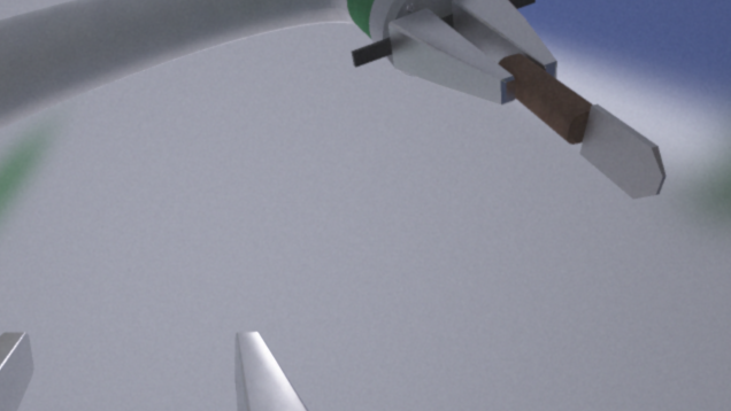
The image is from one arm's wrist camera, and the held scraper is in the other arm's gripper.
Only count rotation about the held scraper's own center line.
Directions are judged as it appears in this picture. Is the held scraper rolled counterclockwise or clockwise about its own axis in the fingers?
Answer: Clockwise
